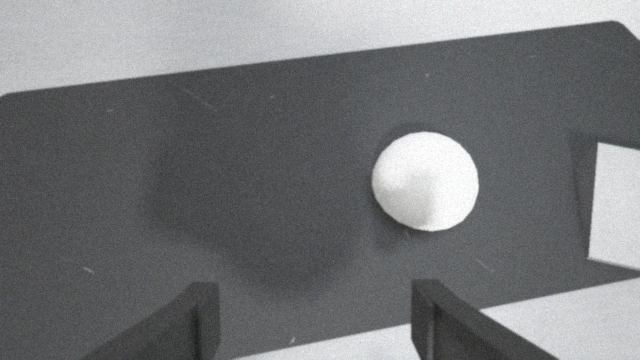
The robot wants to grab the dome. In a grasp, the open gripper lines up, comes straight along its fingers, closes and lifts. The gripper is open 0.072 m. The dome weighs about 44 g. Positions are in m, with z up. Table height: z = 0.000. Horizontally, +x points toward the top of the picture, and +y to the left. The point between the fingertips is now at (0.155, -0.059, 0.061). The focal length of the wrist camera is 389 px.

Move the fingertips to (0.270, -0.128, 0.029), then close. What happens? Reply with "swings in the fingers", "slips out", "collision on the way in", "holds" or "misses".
slips out

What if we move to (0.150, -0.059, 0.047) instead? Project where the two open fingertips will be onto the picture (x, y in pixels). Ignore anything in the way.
(225, 332) and (405, 330)

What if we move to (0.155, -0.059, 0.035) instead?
(232, 327) and (398, 324)
